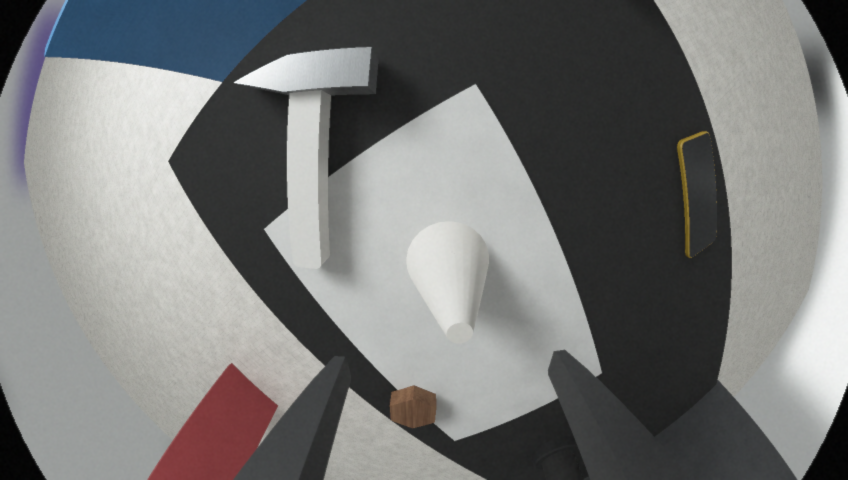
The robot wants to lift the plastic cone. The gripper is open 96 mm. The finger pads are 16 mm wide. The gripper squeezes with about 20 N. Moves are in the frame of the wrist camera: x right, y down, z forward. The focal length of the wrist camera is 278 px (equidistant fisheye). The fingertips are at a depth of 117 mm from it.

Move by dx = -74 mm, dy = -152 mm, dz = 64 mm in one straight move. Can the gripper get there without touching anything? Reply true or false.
true
